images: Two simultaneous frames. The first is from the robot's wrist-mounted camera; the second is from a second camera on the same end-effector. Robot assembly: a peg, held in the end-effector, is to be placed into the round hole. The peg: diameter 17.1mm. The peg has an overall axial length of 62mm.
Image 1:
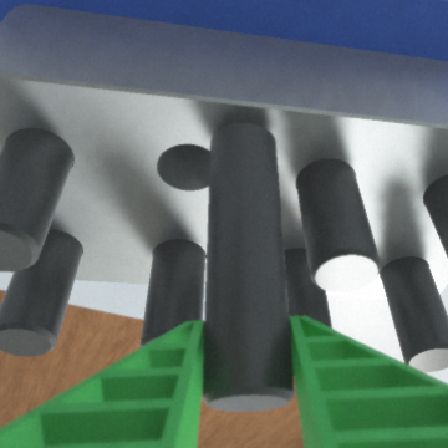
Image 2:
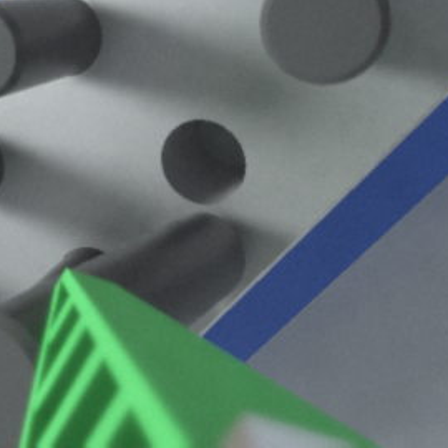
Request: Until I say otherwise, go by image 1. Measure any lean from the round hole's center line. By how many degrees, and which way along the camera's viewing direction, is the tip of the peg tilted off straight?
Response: 12° toward the camera
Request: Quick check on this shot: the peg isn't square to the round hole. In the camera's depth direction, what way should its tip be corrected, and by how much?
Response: Away from the camera, 12°
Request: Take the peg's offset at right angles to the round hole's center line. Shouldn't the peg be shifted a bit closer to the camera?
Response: No
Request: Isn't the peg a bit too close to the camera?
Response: Yes
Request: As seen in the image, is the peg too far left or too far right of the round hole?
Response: Too far right
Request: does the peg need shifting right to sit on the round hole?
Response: no
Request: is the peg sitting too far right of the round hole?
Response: yes
